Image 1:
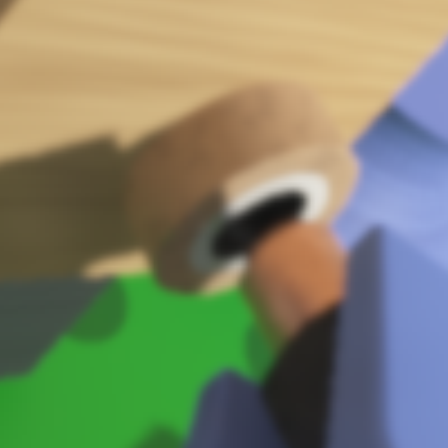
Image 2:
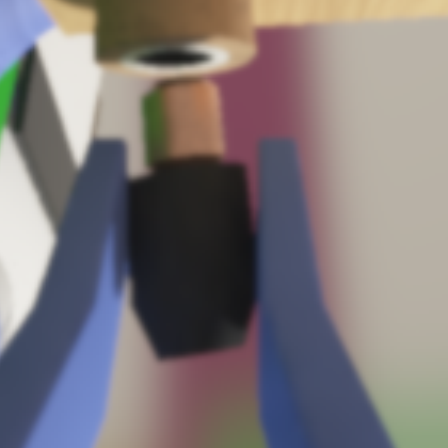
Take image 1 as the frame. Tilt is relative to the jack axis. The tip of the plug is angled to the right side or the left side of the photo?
It is angled to the left side.
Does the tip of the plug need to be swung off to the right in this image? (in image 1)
Yes.
